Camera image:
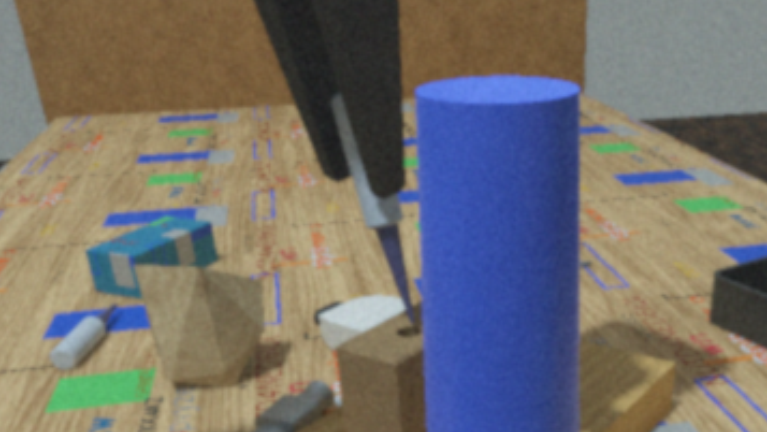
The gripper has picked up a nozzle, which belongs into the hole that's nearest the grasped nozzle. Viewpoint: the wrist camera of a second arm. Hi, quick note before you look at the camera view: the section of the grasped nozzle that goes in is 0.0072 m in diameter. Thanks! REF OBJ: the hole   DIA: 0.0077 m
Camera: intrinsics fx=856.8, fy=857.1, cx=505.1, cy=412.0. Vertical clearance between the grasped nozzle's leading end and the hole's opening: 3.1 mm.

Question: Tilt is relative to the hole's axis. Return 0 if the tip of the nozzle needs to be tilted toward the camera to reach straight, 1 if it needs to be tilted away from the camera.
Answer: 1
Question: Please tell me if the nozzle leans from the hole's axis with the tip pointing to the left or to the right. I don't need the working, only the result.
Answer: right
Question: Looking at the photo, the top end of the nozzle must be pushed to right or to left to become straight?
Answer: right
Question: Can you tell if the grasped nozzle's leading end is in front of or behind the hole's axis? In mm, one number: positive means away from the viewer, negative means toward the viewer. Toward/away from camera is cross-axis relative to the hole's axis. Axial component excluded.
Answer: -0.5
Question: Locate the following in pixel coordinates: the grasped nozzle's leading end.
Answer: [412, 322]
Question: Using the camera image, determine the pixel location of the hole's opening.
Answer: [409, 331]
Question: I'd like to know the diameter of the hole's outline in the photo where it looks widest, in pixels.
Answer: 26 px
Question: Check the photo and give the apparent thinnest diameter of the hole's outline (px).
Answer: 10 px
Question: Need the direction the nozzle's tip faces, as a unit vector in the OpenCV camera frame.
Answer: [0.23, 0.92, 0.31]
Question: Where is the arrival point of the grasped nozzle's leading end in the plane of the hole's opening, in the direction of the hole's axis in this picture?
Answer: [413, 332]
